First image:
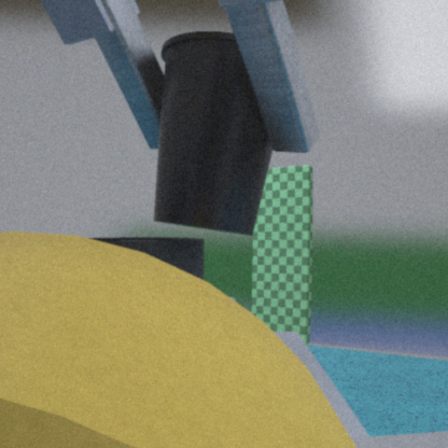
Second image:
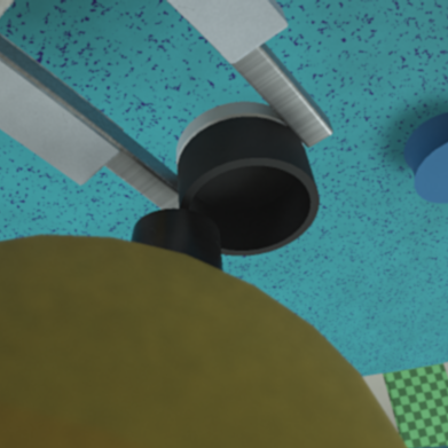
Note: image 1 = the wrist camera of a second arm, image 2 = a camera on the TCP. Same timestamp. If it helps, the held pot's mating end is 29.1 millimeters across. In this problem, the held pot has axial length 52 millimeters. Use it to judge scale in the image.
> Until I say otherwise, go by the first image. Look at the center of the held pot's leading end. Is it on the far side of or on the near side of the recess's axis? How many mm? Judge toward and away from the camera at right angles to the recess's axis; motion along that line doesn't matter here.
Near side, 12.9 mm

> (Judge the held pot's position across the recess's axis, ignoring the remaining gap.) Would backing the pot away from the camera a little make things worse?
No

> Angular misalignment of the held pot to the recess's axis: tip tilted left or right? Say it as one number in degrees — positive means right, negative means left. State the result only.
-7.8

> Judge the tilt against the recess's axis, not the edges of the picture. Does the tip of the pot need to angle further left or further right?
Further right

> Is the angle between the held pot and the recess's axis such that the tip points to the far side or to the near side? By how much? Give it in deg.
Near side, 0.5 deg
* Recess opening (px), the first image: (129, 238)
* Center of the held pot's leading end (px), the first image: (202, 228)
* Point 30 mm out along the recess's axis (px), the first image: (130, 144)
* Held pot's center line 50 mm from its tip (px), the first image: (227, 66)
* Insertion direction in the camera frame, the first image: [-0.01, 0.98, 0.19]
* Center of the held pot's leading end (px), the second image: (176, 235)
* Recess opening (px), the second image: (250, 211)
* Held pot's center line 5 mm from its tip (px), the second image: (175, 247)
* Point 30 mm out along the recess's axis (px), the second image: (263, 284)
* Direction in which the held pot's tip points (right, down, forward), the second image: [-0.03, -0.91, 0.41]
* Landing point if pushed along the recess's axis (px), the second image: (175, 227)
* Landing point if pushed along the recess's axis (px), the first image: (202, 239)
